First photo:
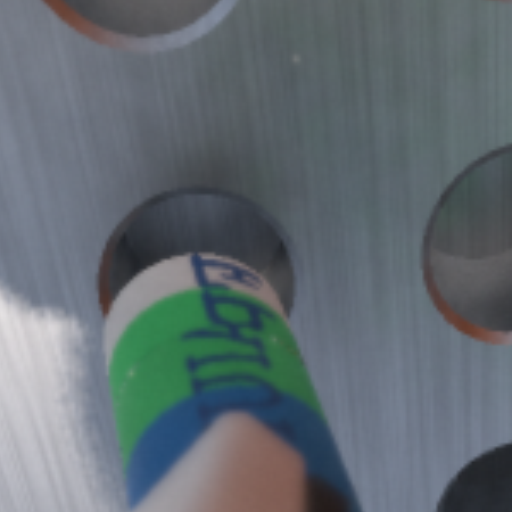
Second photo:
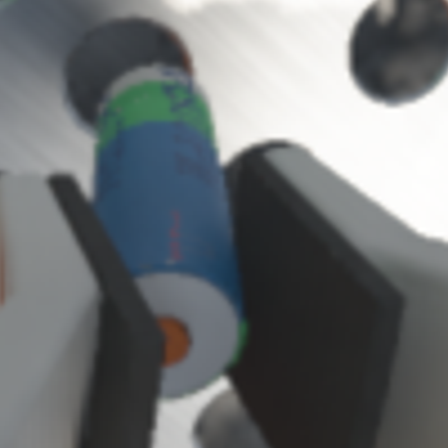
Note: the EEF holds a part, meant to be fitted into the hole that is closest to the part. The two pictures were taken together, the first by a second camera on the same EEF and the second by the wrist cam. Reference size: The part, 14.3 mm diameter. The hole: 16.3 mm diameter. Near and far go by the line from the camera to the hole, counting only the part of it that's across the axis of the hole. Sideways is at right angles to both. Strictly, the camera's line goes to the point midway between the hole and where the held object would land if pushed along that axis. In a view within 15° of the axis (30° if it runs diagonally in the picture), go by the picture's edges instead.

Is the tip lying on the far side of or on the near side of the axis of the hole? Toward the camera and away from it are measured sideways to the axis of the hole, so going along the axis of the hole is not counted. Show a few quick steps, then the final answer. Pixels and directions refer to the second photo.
The second photo: tip at (154, 118), hole at (128, 81)
The first photo: tip at (195, 337), hole at (202, 292)
Let g be the gap along the axis, d the offset away from the second photo's camera, and s the offset to the right in the second photo
s ≈ 0.7 mm
In the second photo it looks 5.7 mm out along the axis: 0.38 g + 0.92 d - 0.01 s = 5.7
In the first photo it looks 3.4 mm out along the axis: 0.38 g - 0.92 d - 0.13 s = 3.4
Solving: g = 12.1 mm, d = 1.2 mm
Answer: far side
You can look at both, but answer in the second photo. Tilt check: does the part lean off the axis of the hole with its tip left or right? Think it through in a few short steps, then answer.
Tip at (154, 118)
30 mm back along its center line: (159, 230)
If it were straight, that would be at (213, 225)
The difference has a component of 50.1 px left
At about 10.15 px/mm, that's 50.1 / 10.15 = 4.9 mm
Its rear end leans asin(4.9 / 30) = 9° that way, so its tip points right
Answer: right
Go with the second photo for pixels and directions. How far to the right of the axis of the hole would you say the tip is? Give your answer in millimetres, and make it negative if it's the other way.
0.7
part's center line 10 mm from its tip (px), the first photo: (215, 410)
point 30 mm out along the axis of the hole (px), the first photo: (200, 472)
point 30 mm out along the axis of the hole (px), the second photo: (177, 171)
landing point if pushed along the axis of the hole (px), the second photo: (136, 86)
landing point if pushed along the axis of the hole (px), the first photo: (197, 277)
